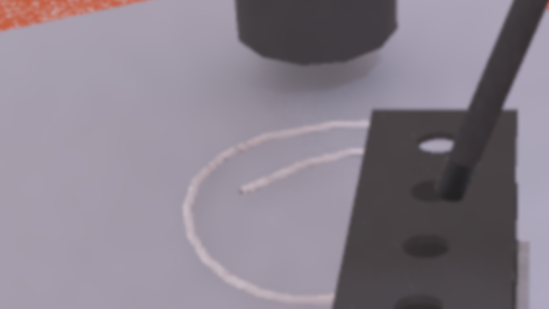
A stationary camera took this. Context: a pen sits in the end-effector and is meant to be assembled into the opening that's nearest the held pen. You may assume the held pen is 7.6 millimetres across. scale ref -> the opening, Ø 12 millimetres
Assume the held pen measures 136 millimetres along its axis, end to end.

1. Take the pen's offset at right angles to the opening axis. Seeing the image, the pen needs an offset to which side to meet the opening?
The left
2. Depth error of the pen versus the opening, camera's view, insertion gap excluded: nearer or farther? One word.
farther
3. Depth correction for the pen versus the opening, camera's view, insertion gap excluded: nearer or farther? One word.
nearer
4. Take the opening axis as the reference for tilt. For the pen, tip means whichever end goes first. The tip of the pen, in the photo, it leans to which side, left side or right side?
left
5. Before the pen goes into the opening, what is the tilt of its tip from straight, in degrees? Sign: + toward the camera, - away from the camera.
-14°
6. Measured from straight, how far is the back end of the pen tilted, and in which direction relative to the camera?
14°, toward the camera
